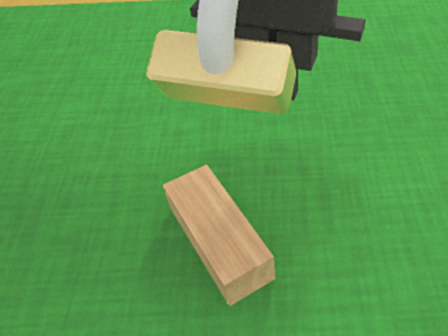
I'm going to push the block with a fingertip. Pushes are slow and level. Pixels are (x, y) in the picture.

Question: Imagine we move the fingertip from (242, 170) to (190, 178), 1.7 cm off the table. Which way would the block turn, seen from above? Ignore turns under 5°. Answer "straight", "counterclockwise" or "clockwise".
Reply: counterclockwise
